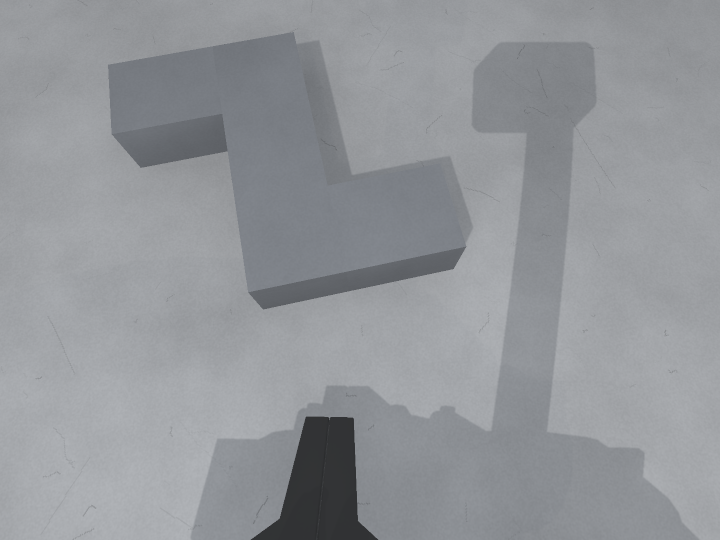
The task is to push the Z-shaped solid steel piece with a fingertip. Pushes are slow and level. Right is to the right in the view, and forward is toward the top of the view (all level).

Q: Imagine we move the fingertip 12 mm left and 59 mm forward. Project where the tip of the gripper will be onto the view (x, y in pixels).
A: (296, 241)

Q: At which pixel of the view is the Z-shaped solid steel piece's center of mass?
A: (278, 165)

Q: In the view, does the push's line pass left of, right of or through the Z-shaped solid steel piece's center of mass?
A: Through it

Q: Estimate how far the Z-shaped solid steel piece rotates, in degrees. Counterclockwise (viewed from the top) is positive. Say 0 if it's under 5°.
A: 0

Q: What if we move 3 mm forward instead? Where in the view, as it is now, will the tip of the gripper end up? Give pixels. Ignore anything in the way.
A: (331, 417)

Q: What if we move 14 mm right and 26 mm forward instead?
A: (375, 340)

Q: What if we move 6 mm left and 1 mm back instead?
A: (307, 433)

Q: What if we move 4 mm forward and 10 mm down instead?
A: (332, 414)
